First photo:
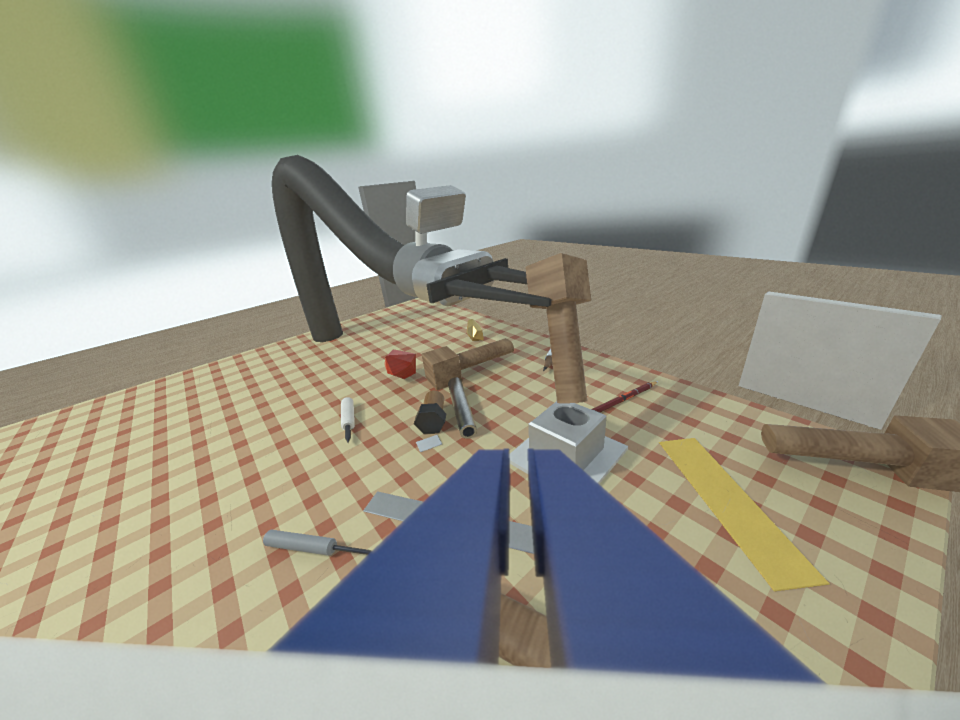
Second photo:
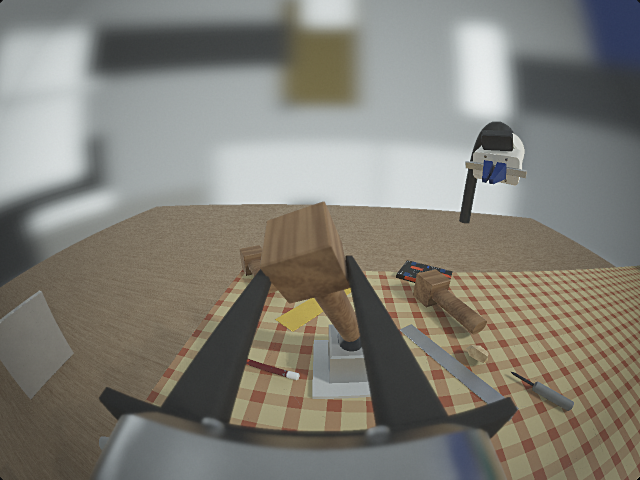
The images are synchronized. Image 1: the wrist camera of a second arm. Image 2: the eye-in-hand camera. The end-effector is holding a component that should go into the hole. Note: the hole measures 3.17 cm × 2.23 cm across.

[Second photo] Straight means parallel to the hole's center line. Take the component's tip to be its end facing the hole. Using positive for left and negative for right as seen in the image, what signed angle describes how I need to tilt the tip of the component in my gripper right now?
16°
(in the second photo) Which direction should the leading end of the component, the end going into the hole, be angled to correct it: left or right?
left
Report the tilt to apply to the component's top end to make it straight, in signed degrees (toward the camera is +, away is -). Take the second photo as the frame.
-26°
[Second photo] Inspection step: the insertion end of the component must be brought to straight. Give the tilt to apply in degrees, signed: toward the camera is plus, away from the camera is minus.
26°
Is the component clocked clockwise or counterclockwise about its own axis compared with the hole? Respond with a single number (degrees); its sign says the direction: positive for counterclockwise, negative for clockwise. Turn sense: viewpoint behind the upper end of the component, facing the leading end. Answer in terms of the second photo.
0
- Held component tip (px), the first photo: (572, 401)
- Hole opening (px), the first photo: (570, 415)
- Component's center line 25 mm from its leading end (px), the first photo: (568, 373)
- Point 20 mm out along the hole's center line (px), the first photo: (571, 396)
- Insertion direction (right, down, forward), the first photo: [0.09, 0.88, 0.46]
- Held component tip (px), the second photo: (350, 328)
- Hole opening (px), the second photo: (350, 339)
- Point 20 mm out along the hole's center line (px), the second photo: (352, 323)
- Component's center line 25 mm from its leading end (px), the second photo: (343, 316)
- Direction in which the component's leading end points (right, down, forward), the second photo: [0.34, 0.68, 0.65]
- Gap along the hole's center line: 13.9 mm
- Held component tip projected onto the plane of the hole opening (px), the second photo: (349, 338)
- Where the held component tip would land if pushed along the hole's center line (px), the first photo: (571, 414)
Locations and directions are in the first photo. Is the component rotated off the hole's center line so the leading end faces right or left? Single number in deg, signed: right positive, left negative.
8
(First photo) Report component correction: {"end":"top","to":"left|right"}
{"end":"top","to":"right"}
